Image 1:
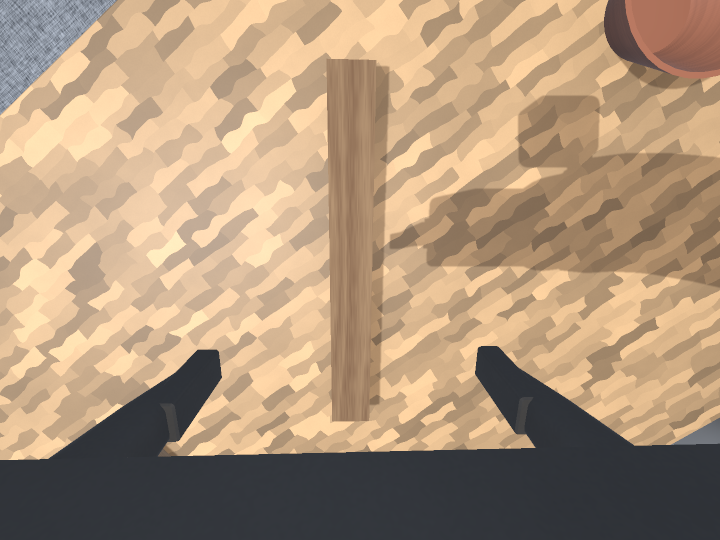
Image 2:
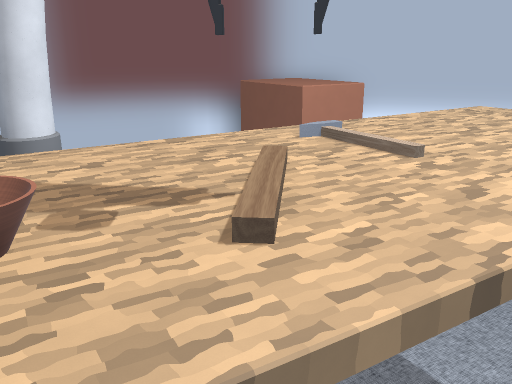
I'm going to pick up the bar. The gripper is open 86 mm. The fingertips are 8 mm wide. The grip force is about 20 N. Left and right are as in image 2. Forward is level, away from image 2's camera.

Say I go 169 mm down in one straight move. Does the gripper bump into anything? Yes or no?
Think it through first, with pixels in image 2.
Path of the gripper's tip: [268, 34] to [268, 202]
Height above the table: 156 mm to -13 mm
After 157 mm, a finger hits the table at [220, 191].
Answer: Yes
